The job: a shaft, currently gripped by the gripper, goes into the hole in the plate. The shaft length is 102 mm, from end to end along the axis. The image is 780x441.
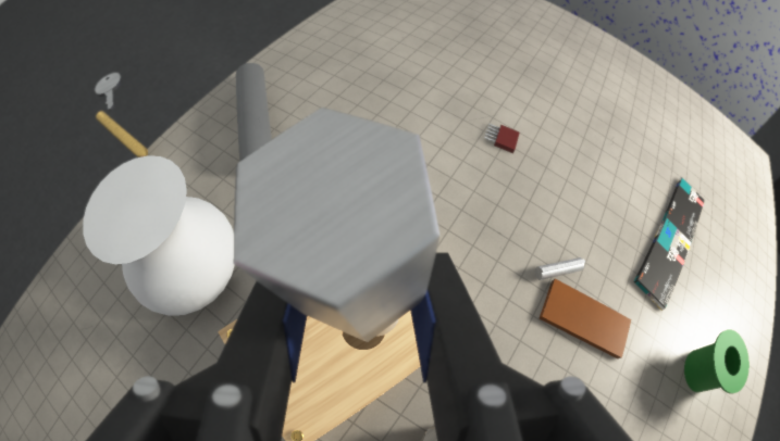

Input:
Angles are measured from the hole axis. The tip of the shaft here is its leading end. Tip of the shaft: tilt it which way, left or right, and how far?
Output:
6° to the left
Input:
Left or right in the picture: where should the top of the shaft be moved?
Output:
Right
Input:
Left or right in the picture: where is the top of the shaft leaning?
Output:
Left
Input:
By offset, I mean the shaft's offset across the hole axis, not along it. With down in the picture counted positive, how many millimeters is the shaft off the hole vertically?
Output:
-1.9 mm
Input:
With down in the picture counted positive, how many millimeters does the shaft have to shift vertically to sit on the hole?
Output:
1.9 mm
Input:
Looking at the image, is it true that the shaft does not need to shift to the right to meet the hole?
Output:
Yes
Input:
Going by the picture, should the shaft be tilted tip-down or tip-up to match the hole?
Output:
tip-down
